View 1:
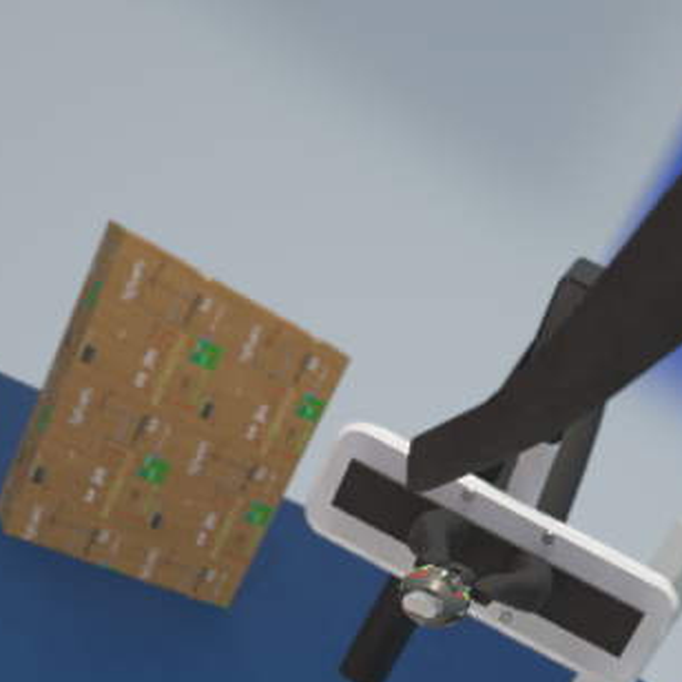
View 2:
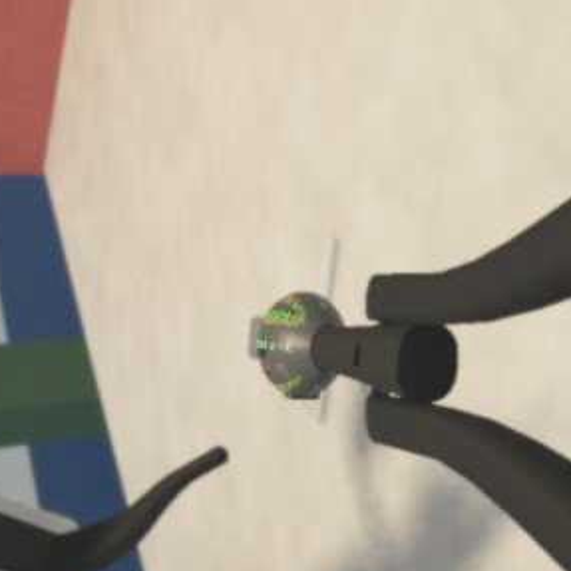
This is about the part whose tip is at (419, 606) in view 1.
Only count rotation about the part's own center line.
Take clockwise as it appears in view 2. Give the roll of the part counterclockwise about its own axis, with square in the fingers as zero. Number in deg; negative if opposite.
-4

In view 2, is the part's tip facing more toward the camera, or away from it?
Away

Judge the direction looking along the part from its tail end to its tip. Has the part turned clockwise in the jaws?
Yes
